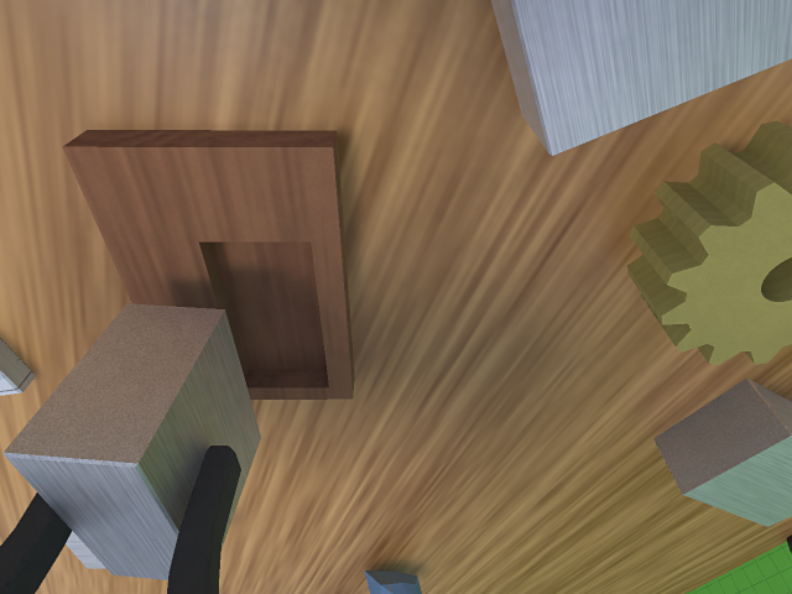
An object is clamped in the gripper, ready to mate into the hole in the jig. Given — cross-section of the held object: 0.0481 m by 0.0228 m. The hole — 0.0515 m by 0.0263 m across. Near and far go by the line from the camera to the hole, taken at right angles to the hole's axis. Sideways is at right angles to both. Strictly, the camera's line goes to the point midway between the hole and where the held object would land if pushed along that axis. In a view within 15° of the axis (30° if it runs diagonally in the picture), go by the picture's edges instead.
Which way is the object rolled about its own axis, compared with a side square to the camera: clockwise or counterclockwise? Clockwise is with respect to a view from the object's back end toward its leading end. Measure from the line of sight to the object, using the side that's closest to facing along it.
counterclockwise
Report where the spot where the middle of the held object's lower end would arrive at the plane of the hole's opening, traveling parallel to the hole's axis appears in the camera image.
(216, 344)
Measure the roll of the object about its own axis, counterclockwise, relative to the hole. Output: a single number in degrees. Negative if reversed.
0
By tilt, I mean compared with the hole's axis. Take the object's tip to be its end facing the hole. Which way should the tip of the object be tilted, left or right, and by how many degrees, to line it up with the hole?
Left, 5 degrees
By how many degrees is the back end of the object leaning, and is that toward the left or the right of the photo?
5°, toward the left.
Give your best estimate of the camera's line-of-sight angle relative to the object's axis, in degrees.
54°
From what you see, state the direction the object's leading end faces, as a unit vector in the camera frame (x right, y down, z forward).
[0.08, -0.63, 0.77]
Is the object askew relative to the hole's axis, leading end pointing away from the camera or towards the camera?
towards
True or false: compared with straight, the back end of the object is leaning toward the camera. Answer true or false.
false
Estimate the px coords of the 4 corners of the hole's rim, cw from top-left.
(198, 242), (311, 241), (329, 387), (242, 388)
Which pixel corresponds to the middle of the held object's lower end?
(202, 377)
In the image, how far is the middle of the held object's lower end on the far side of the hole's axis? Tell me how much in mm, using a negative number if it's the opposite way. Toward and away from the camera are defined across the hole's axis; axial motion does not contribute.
+13.4
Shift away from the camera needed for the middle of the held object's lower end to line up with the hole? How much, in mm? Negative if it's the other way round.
-13.4
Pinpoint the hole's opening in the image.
(272, 324)
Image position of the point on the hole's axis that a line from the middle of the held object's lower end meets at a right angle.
(263, 357)
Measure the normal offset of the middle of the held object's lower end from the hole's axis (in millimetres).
18.2 mm
